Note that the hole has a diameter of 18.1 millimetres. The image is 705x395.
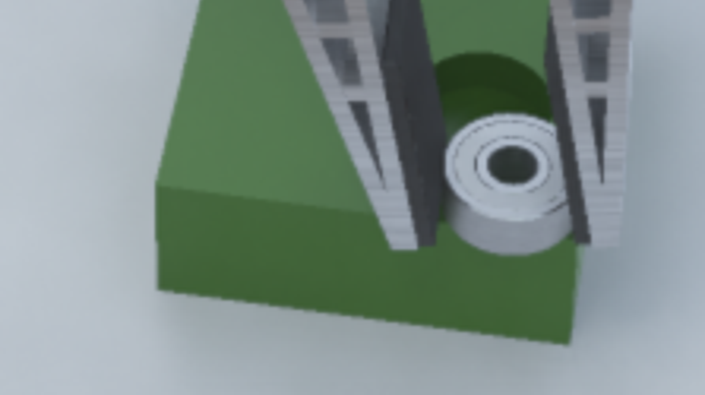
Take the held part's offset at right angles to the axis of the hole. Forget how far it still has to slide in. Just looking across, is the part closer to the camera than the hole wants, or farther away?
closer
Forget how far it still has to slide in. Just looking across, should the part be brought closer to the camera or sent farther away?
farther away
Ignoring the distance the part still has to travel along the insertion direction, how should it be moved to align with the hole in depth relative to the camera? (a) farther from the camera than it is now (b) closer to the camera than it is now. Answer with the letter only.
a
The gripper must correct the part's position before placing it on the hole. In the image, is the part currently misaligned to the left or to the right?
To the right
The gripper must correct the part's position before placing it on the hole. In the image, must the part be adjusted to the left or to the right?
To the left
